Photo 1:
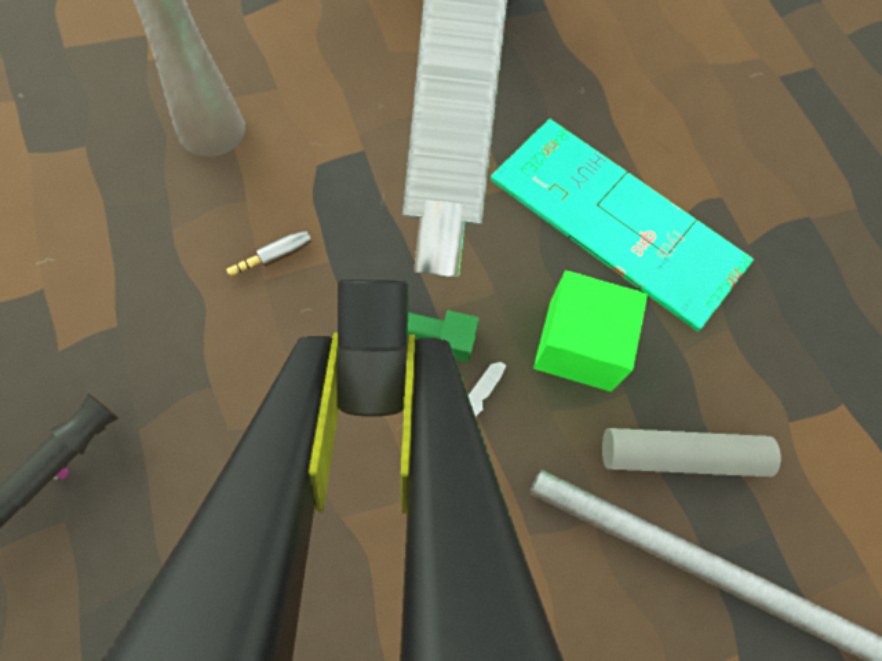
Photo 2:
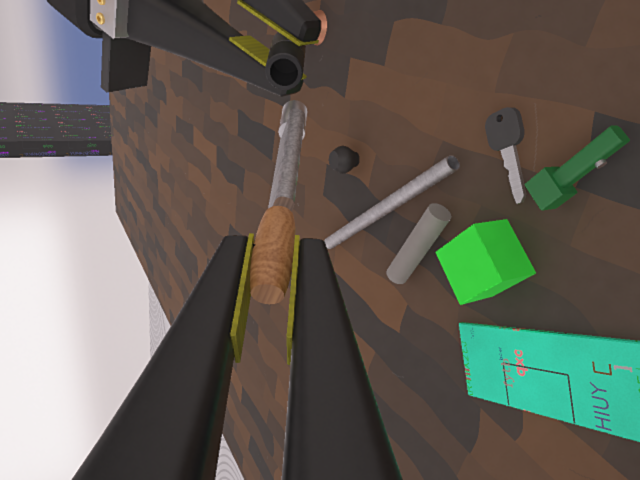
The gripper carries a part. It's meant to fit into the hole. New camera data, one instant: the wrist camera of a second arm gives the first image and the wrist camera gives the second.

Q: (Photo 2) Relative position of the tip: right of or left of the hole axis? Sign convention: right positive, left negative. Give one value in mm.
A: 5.7
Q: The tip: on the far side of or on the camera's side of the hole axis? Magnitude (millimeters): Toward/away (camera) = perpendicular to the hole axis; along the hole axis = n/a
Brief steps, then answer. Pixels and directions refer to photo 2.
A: Photo 2: tip at (295, 110), hole at (283, 72)
Photo 1: tip at (436, 274), hole at (373, 280)
Let g be the gap along the axis, d the offset away from photo 2's camera, and s the offset to the right in photo 2
s ≈ 5.7 mm
In photo 2 it looks 11.8 mm out along the axis: 0.4 g + 0.92 d - 0.04 s = 11.8
In photo 1 it looks 1.4 mm out along the axis: 1.0 g + 0.02 s = 1.4
Solving: g = 1.3 mm, d = 12.5 mm
=> Far side, 12.5 mm
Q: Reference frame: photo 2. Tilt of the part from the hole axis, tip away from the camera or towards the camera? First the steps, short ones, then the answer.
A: If it were straight, the part would be seen about 28° from end-on
It's seen about 32° from end-on
Its tail end leans 32 - 28 = 4° away from the camera, so its tip points towards the camera
=> Towards
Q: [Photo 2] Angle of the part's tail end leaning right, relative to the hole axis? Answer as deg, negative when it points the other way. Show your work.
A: Tip at (295, 110)
50 mm back along its center line: (280, 206)
If it were straight, that would be at (284, 196)
The difference has a component of 2.2 px left
At about 3.56 px/mm, that's 2.2 / 3.56 = 0.6 mm
Its tail end leans asin(0.6 / 50) = 1° that way, so its tip points right
=> -1
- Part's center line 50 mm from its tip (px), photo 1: (464, 7)
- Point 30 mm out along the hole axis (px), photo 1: (375, 111)
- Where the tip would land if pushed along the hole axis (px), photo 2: (295, 109)
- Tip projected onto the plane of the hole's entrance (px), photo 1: (436, 281)
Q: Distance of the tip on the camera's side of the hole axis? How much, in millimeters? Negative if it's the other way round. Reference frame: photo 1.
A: -7.1
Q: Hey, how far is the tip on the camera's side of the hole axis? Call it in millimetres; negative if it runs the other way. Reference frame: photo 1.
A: -7.1
